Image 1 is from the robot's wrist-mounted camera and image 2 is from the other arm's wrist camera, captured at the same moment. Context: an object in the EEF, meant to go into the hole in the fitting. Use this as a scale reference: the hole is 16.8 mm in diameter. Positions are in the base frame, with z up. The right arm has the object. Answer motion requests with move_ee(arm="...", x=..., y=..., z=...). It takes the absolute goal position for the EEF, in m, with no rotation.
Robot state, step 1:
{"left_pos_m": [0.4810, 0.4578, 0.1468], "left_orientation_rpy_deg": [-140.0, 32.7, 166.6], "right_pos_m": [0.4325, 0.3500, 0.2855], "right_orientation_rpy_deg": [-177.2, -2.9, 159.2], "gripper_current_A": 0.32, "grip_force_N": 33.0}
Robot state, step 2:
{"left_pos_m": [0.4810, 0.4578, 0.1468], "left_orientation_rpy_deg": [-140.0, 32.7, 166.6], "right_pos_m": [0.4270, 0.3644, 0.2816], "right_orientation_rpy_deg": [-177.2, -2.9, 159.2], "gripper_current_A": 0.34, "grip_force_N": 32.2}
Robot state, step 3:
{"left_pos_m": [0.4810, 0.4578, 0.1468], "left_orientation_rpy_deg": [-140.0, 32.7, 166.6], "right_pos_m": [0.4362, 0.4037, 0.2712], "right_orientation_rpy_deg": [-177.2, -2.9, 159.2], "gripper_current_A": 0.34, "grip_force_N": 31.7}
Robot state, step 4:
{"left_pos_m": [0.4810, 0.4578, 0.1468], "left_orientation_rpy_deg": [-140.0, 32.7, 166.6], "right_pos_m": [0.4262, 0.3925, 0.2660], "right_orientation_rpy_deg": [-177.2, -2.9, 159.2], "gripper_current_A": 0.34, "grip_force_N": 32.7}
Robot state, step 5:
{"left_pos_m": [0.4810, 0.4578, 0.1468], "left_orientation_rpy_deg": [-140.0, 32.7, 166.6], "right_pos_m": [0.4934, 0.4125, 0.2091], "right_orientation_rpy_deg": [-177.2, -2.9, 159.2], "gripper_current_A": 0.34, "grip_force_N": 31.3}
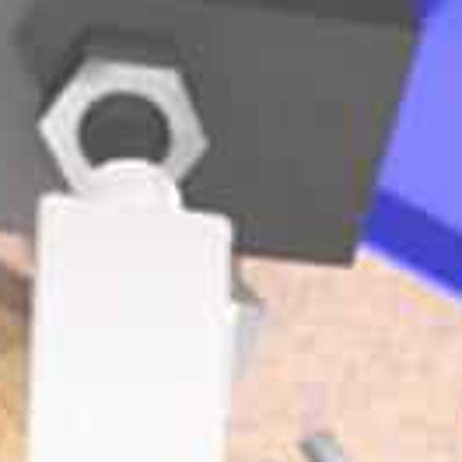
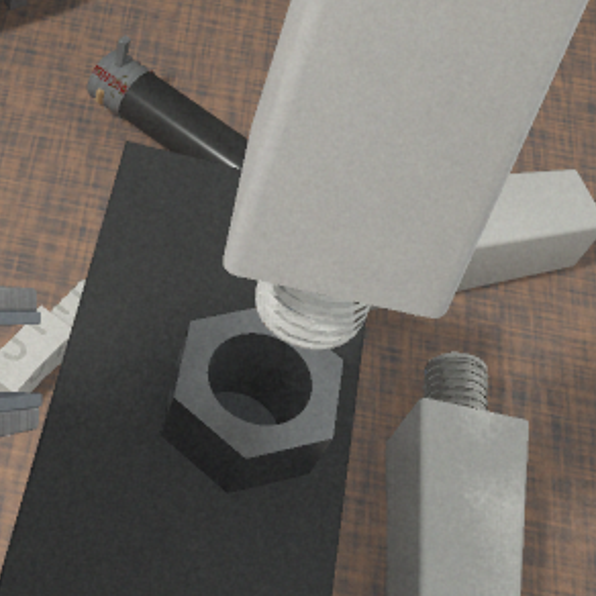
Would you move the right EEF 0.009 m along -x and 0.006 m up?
move_ee(arm="right", x=0.4844, y=0.4125, z=0.2151)
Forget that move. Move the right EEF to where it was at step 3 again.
move_ee(arm="right", x=0.4362, y=0.4037, z=0.2712)
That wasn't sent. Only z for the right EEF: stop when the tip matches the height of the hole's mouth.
move_ee(arm="right", x=0.4934, y=0.4125, z=0.1868)
